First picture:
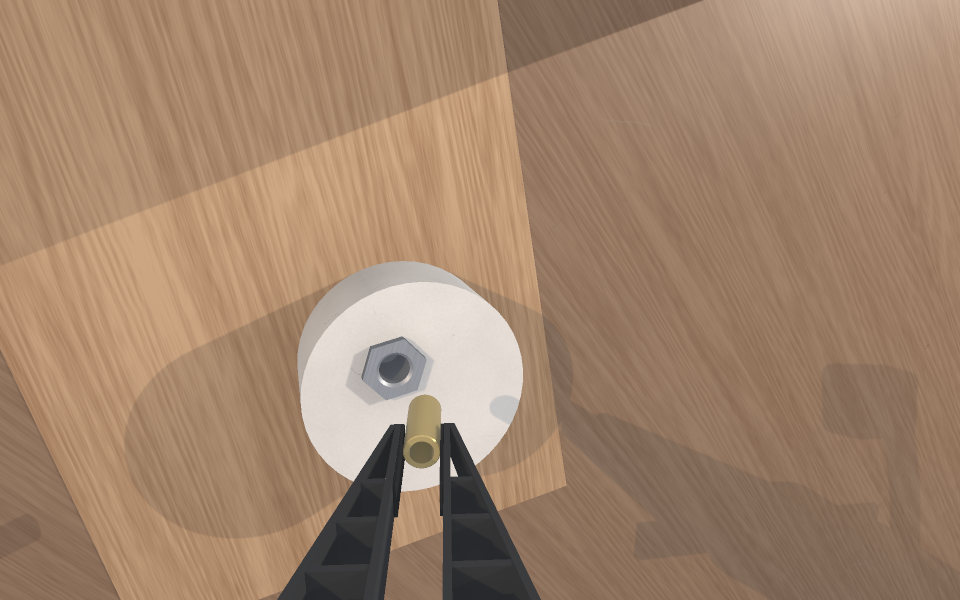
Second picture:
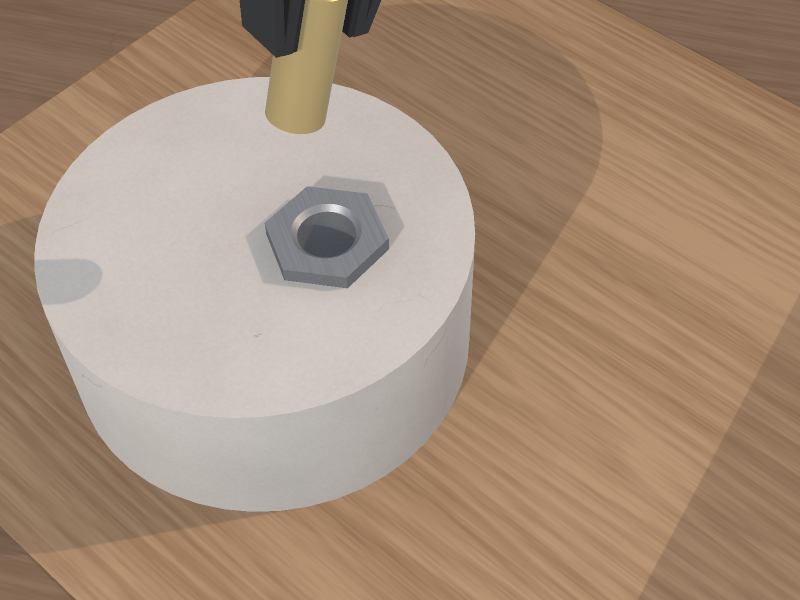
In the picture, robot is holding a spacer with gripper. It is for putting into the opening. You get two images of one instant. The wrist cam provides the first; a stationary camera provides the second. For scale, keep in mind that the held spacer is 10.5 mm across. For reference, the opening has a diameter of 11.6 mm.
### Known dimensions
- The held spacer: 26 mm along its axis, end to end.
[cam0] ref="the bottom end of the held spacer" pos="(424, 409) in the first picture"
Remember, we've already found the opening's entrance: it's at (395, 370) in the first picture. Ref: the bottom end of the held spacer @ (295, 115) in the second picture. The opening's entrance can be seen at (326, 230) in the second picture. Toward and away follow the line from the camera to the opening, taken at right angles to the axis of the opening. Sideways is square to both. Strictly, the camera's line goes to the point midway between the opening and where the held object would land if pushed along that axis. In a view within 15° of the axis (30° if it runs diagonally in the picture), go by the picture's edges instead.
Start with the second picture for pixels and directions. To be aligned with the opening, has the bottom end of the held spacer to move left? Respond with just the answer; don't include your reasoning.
no
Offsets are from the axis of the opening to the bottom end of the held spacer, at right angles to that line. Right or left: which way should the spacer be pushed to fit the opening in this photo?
It should be pushed to the right.
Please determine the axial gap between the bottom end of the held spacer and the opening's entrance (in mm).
33.2
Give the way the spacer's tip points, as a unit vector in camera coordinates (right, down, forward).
[-0.19, 0.71, 0.68]
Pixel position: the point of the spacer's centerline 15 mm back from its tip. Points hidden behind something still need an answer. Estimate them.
(307, 41)
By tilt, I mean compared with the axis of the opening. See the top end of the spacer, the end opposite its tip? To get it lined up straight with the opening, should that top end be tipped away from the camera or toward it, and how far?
Toward the camera, 8 degrees.
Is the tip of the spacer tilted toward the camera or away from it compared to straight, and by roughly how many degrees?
Toward the camera, 8°
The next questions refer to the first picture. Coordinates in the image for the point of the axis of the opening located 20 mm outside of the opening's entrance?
(405, 392)
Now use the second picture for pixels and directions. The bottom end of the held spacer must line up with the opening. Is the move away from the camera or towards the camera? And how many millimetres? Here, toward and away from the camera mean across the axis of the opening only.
1.2 mm away
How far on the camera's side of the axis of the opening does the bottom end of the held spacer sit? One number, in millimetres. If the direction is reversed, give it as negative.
1.2
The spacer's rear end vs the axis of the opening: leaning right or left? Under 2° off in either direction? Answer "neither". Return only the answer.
right
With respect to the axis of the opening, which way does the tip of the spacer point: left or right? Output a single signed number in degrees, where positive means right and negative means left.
-13
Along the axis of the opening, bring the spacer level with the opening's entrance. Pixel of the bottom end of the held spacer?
(309, 237)
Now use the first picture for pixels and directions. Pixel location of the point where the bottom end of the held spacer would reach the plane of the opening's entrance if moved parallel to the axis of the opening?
(404, 370)
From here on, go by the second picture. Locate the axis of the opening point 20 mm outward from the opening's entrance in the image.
(319, 160)
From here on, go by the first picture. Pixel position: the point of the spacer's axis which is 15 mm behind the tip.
(423, 432)
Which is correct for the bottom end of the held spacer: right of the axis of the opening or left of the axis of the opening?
right
